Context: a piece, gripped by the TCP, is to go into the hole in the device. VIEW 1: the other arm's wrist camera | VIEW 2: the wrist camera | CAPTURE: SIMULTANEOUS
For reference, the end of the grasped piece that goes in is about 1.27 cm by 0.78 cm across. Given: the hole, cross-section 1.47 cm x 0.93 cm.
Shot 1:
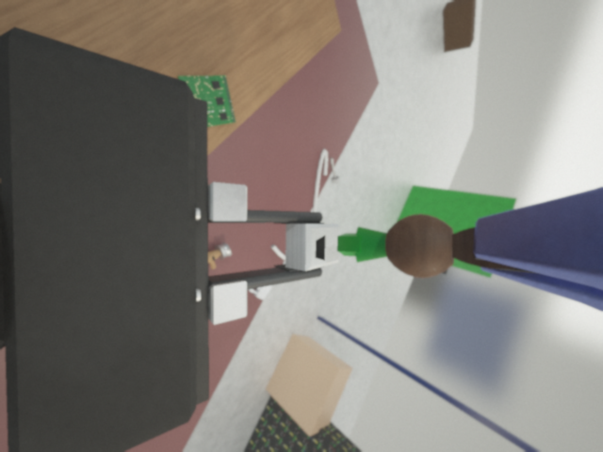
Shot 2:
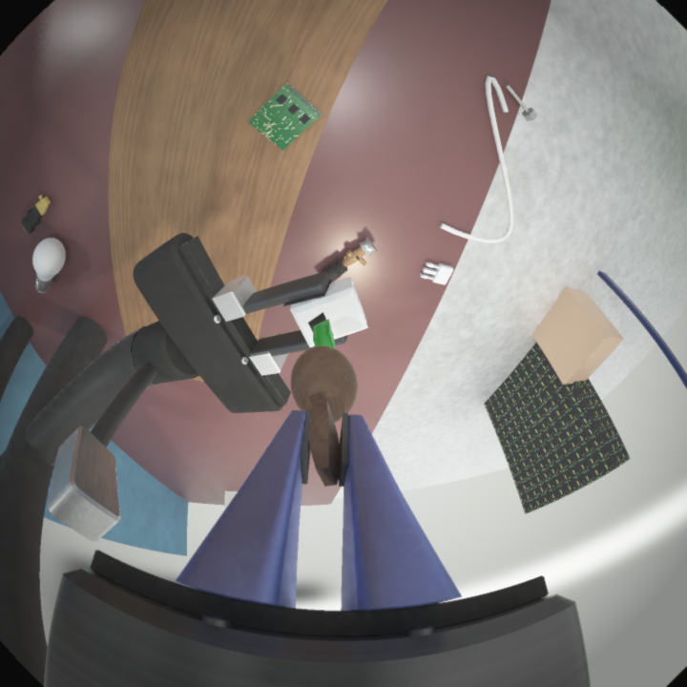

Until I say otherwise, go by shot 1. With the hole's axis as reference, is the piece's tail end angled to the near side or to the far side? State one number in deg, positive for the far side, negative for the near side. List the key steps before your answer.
If it were straight, the piece would be seen about 60° from end-on
It's seen about 61° from end-on
Its tail end leans 61 - 60 = 1° to the far side, so its tip points to the near side
Answer: 1
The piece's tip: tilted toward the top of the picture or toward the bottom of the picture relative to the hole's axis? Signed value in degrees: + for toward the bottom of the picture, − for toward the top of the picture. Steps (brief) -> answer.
Tip at [340, 244]
50 mm back along its center line: [448, 246]
If it were straight, that would be at [448, 252]
The difference has a component of 6.5 px toward the top of the picture
At about 2.45 px/mm, that's 6.5 / 2.45 = 2.7 mm
Its tail end leans asin(2.7 / 50) = 3° that way, so its tip points toward the bottom of the picture
Answer: 3
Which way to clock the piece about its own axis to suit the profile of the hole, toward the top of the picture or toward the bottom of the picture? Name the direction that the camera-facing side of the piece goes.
Down
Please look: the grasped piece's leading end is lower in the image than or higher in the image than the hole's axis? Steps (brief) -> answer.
Tip at [340, 244], hole at [320, 248]
Gap along the axis ≈ 10.9 mm
Pushed straight in, it lands at [323, 242]
Its miss has a component of 6.1 px toward the top of the picture
Scale that way ≈ 1.76 px/mm
Offset = 6.1 / 1.76 = 3.5 mm
Answer: Higher
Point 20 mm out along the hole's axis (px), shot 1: [352, 251]
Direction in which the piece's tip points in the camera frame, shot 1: [-0.78, 0.03, 0.62]
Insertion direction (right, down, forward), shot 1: [-0.77, -0.02, 0.64]
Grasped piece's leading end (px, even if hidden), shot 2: [323, 331]
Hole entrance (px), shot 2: [320, 327]
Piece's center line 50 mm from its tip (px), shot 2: [324, 405]
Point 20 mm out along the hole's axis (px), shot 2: [319, 349]
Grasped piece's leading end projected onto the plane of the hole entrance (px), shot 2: [323, 320]
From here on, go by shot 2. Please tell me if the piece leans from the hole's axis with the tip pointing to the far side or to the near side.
Far side
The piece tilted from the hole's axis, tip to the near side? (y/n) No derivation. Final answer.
No
